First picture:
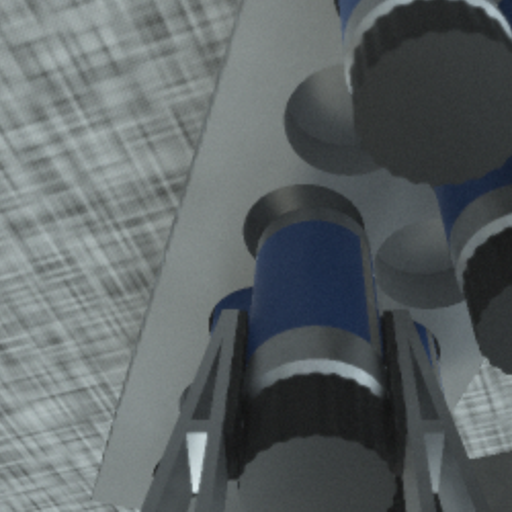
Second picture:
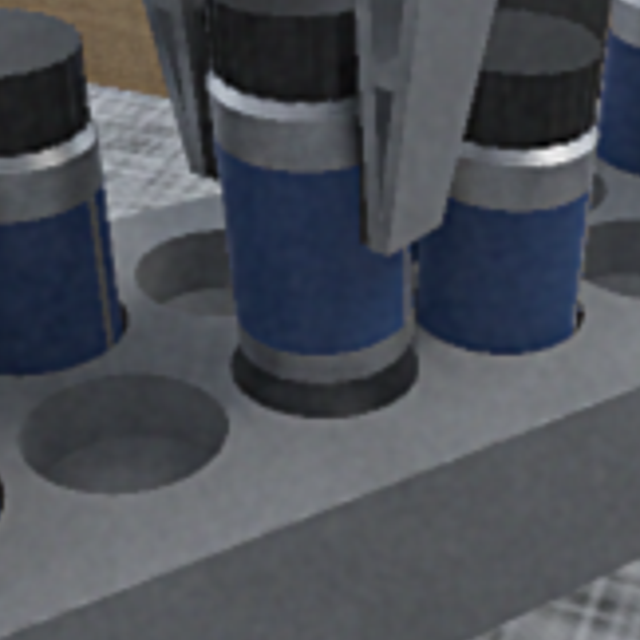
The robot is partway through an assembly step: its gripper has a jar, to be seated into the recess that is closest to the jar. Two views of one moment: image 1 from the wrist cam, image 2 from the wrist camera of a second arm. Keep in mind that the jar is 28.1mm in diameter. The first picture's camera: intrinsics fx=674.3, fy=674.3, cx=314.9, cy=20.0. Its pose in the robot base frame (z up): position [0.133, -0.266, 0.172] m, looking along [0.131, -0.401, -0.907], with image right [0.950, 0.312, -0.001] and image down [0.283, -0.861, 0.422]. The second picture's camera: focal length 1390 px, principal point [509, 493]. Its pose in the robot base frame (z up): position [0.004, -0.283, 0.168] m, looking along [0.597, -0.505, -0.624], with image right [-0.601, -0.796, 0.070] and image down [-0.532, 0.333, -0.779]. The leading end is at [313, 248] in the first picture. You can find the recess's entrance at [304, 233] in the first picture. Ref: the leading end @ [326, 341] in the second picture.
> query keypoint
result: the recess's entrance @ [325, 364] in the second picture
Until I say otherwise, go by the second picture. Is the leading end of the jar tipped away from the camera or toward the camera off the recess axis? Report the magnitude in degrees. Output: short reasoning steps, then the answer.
If it were straight, the jar would be seen about 57° from end-on
It's seen about 55° from end-on
Its rear end leans 57 - 55 = 2° toward the camera, so its leading end points away from the camera
=> 2° away

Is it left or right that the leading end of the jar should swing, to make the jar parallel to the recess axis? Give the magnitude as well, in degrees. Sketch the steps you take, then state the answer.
Leading end at [326, 341]
50 mm back along its center line: [305, 47]
If it were straight, that would be at [322, 41]
The difference has a component of 16.9 px left
At about 7.18 px/mm, that's 16.9 / 7.18 = 2.4 mm
Its rear end leans asin(2.4 / 50) = 3° that way, so its leading end points right
=> 3° left

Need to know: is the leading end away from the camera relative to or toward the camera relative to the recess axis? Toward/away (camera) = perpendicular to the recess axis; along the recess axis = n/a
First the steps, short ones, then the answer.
The second picture: leading end at [326, 341], recess at [325, 364]
The first picture: leading end at [313, 248], recess at [304, 233]
Let g be the gap along the axis, d the offset away from the second picture's camera, and s the offset to the right in the second picture
s ≈ 0.3 mm
In the second picture it looks 3.7 mm out along the axis: 0.83 g + 0.55 d = 3.7
In the first picture it looks 2.6 mm across the axis (right is positive): 0.68 d - 0.74 s = 2.6
Solving: g = 1.7 mm, d = 4.1 mm
=> Away
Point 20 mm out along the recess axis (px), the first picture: [302, 296]
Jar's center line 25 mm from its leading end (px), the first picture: [314, 327]
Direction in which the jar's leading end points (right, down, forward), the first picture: [-0.01, -0.37, 0.93]
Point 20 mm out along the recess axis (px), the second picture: [323, 255]
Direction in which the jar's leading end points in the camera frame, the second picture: [-0.03, 0.75, 0.66]
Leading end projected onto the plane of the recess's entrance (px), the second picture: [327, 350]
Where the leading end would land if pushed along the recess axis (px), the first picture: [313, 243]
